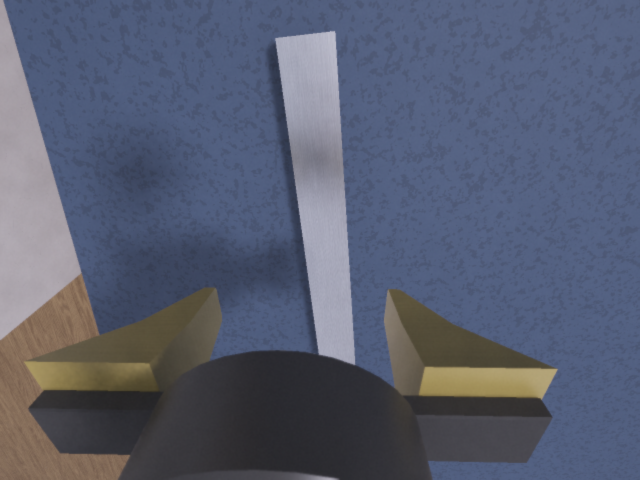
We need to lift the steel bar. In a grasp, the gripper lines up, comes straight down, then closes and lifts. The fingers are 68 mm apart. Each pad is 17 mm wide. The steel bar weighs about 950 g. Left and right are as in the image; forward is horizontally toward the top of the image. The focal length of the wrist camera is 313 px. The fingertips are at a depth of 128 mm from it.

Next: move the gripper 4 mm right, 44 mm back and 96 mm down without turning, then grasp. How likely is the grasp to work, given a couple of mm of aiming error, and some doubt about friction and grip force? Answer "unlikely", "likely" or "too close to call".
likely

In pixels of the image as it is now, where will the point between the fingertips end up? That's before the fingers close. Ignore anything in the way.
(318, 265)

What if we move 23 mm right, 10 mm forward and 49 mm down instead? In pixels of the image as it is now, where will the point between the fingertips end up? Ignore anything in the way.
(351, 229)

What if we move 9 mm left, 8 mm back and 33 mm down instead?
(288, 274)

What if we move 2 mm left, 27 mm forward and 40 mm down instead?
(301, 204)

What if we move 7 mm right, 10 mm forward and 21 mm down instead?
(320, 255)
